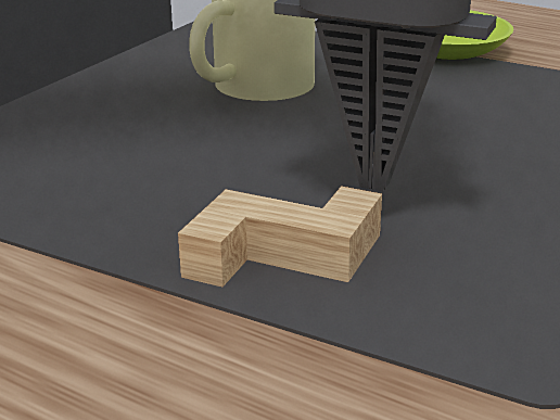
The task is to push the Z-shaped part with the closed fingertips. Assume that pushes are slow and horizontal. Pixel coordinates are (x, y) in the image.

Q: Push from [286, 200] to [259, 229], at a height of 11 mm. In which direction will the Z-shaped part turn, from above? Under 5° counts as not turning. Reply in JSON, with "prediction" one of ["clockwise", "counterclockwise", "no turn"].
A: {"prediction": "counterclockwise"}
